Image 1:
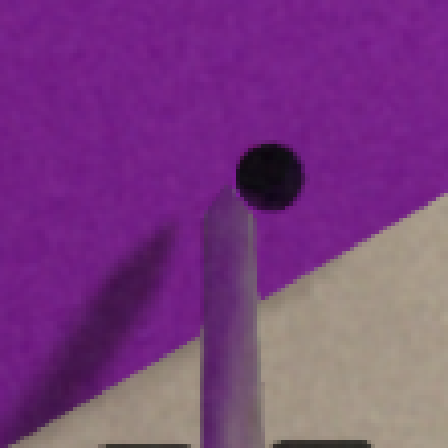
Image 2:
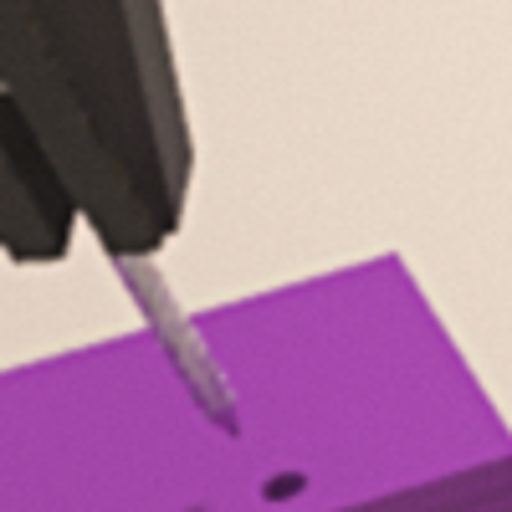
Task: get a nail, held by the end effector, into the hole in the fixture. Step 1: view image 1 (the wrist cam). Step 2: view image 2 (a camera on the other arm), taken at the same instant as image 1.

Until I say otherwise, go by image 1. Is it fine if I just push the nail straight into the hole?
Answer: No. Swing the nail's tail end 23° toward the top of the picture, pivoting on its tip. Move the nail 3.8 mm to the right. Then guide it straight in.
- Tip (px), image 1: (227, 187)
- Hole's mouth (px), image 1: (269, 178)
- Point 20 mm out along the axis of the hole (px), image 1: (280, 197)
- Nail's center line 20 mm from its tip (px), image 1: (229, 317)
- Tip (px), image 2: (236, 436)
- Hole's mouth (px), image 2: (281, 485)
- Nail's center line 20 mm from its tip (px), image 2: (176, 336)
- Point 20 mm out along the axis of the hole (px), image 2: (242, 339)
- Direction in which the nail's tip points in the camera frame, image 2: [0.30, 0.69, 0.66]
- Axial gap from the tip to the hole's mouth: 7.1 mm
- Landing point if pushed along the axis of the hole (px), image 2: (250, 487)
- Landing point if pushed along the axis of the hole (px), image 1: (225, 180)

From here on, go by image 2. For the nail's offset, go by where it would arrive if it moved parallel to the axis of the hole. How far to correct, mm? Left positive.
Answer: -3.5 mm
